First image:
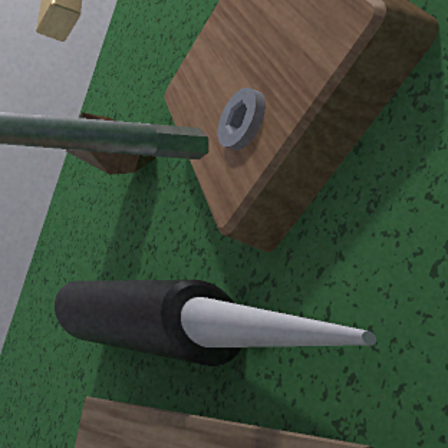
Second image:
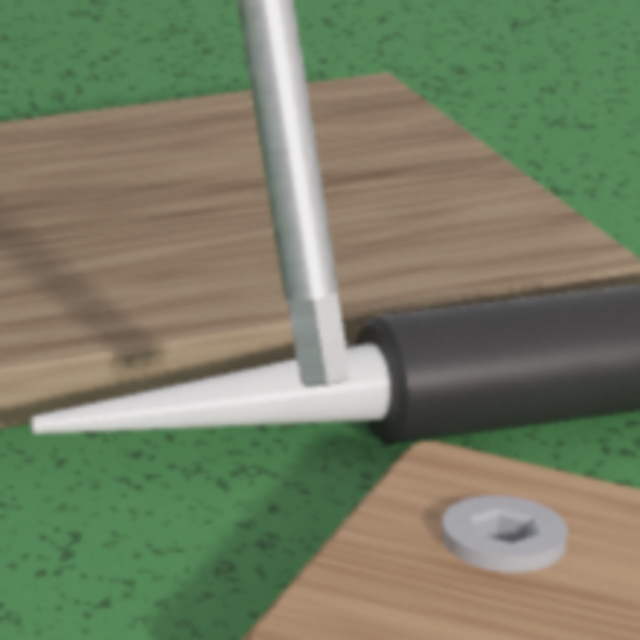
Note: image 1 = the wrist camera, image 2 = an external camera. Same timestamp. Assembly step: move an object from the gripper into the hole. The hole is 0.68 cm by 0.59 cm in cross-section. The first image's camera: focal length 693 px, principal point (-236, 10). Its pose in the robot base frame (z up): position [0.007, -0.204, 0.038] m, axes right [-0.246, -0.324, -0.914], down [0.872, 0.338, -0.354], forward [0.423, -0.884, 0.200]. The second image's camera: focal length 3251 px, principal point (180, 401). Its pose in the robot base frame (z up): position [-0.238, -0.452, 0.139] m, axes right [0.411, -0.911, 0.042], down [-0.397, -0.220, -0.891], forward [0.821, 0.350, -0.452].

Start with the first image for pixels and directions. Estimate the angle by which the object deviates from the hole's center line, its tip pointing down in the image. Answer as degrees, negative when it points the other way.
-16

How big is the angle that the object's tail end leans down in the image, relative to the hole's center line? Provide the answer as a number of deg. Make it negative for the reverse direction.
16

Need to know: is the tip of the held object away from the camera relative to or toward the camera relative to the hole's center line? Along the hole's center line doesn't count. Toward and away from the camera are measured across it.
toward

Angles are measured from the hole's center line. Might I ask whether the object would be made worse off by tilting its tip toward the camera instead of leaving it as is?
No

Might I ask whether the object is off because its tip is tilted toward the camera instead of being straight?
No

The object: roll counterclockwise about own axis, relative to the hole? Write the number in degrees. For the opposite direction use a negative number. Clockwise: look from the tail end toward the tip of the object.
0

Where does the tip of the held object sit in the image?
(201, 143)

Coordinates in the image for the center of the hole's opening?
(236, 117)

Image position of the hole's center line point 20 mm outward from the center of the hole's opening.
(141, 82)

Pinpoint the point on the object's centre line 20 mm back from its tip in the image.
(97, 135)

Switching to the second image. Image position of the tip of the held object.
(325, 382)

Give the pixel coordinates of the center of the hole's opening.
(505, 525)

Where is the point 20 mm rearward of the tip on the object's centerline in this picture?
(297, 205)

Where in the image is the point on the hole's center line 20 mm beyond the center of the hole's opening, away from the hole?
(521, 363)

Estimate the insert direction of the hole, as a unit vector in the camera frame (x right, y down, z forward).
[-0.04, 0.89, 0.45]

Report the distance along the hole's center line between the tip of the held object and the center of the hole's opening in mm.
12.5 mm

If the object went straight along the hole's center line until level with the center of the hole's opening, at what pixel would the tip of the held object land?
(318, 482)

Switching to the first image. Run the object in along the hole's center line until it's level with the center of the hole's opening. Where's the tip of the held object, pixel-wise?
(270, 170)

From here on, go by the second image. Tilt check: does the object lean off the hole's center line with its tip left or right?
right

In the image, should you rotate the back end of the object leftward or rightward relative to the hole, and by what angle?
Rightward, 13°
